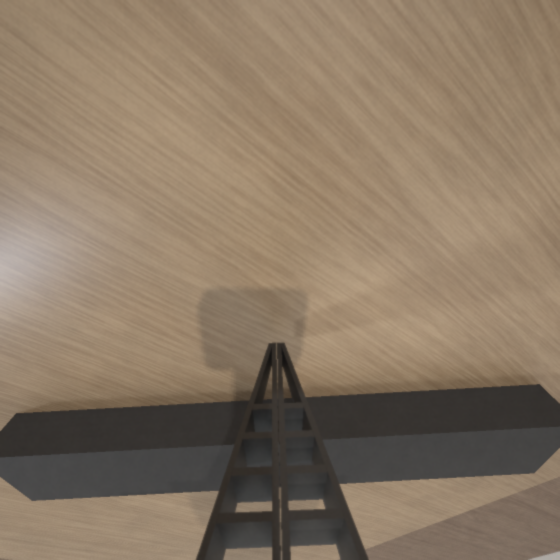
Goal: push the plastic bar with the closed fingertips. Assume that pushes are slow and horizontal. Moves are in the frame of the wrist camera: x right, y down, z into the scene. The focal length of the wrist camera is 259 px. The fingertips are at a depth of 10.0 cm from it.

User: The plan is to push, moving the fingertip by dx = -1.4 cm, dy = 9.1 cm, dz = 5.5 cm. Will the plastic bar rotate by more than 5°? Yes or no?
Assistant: Yes

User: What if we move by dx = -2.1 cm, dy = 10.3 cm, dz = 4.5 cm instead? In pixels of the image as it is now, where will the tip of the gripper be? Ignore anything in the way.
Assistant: [239, 514]
